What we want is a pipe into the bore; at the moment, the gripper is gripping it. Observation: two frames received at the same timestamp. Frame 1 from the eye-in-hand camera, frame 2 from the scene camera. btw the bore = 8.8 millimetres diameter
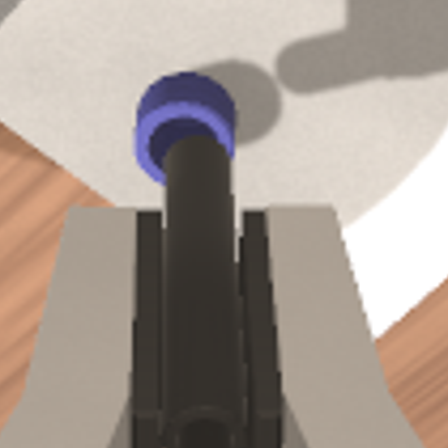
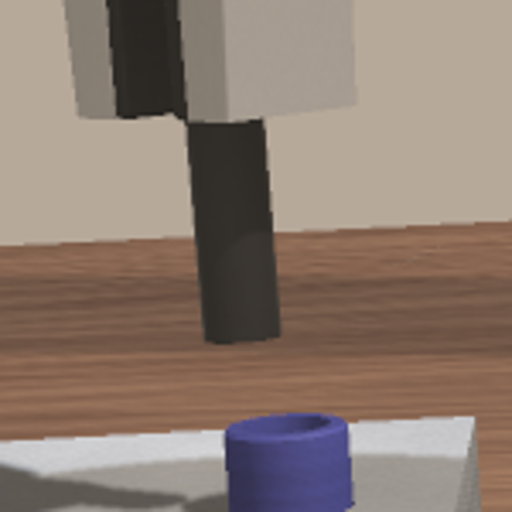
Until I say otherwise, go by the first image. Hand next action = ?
Tilt the pipe's rear end 2.3 degrees left, pivoting on its leading end. Shift the pipe 1.7 mm left and 3.1 mm farther from the camera. Then slide it straight in.
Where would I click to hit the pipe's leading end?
(197, 164)
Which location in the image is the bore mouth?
(184, 148)
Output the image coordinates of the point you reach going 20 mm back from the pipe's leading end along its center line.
(200, 263)
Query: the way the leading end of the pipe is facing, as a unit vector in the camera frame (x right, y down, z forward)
[0.00, -0.35, 0.94]
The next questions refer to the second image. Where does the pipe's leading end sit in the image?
(242, 338)
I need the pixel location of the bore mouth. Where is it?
(285, 424)
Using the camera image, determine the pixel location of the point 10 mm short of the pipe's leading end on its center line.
(234, 236)
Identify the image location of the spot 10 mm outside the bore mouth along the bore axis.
(278, 324)
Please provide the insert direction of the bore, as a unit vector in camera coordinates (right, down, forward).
[0.06, 0.98, 0.18]
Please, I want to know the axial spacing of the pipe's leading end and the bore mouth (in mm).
8.9
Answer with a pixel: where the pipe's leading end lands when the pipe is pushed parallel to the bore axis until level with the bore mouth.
(249, 427)
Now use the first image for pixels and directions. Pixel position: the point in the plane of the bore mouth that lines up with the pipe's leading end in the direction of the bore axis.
(199, 126)
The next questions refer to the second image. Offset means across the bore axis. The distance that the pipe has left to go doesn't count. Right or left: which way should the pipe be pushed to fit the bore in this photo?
It should be pushed to the right.
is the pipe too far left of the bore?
yes
